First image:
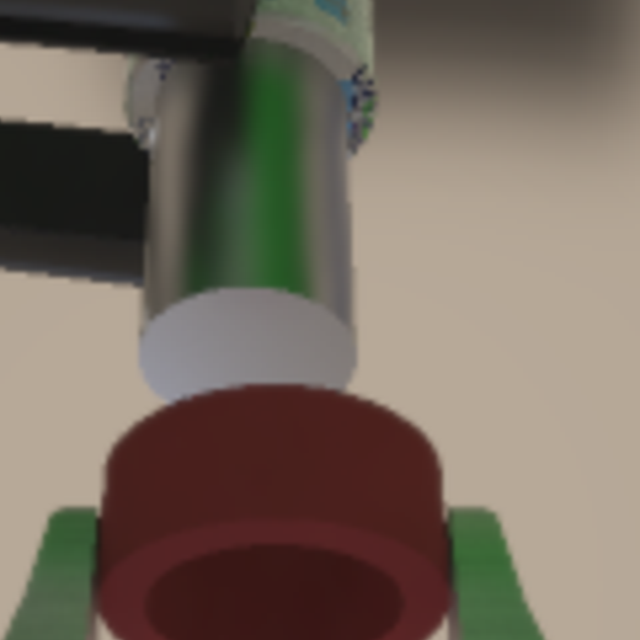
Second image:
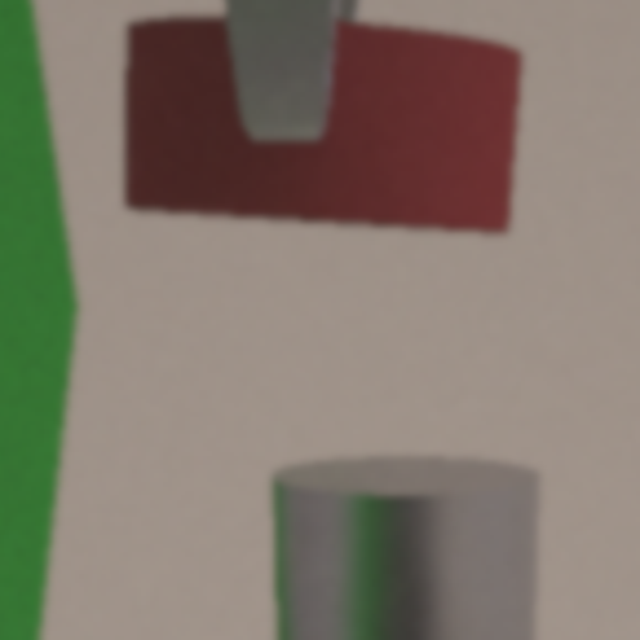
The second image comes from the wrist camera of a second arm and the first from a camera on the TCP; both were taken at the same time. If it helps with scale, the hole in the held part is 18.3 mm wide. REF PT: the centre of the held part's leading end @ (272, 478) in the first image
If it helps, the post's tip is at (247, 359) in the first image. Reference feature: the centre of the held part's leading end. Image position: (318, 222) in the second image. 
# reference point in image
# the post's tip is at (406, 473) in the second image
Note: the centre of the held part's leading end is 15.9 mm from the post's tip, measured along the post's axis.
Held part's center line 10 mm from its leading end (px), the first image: (274, 599)
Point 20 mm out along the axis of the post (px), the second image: (406, 154)
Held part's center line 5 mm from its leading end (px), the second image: (321, 140)
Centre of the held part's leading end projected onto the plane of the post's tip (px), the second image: (322, 469)
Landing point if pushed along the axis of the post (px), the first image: (272, 314)

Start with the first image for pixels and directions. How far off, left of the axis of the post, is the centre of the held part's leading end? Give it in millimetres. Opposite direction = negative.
-2.0

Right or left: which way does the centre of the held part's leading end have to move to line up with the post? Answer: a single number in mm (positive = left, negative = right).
2.0

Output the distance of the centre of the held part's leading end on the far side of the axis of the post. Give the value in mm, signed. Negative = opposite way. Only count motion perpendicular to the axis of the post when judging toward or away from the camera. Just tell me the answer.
-5.7

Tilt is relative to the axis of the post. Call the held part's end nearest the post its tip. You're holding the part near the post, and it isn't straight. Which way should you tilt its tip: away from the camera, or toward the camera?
away

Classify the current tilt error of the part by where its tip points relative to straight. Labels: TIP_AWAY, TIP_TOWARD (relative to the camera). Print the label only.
TIP_TOWARD
